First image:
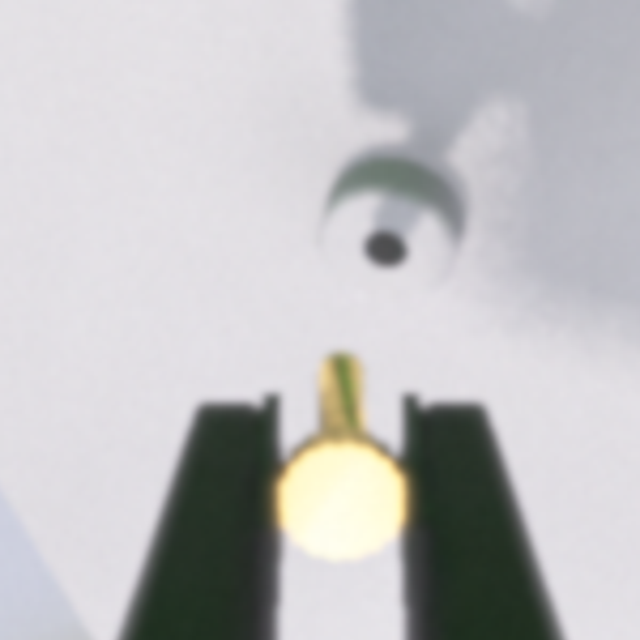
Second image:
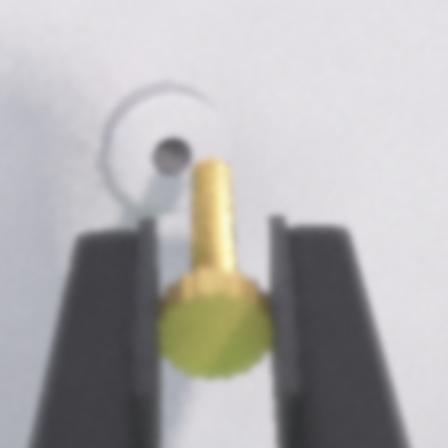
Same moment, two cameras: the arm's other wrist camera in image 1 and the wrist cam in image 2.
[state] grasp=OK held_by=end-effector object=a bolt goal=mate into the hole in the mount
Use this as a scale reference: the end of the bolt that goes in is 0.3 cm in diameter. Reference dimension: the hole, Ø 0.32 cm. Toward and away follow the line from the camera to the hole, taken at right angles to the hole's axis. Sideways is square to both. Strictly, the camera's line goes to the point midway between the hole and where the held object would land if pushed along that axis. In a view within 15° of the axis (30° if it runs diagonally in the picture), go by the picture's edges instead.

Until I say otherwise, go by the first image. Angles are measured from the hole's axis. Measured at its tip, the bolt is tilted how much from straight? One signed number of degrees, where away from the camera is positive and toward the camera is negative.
+17°
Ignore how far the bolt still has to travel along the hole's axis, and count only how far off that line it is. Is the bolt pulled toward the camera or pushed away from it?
pushed
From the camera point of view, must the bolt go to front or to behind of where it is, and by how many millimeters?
To front, 2.2 mm
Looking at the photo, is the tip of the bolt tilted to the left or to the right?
To the left.
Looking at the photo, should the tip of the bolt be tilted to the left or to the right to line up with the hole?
To the right.
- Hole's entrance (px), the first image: [385, 249]
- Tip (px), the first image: [341, 370]
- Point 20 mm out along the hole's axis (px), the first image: [327, 444]
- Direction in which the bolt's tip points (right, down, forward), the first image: [0.00, -0.45, 0.89]
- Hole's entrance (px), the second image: [172, 156]
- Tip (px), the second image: [210, 173]
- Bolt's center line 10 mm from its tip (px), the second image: [213, 259]
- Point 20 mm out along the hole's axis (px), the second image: [226, 250]
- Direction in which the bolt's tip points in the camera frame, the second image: [-0.02, -0.45, 0.89]
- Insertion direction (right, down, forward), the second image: [-0.20, -0.20, 0.96]
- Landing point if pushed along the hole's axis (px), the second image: [183, 129]
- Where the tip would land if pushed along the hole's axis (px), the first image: [371, 272]
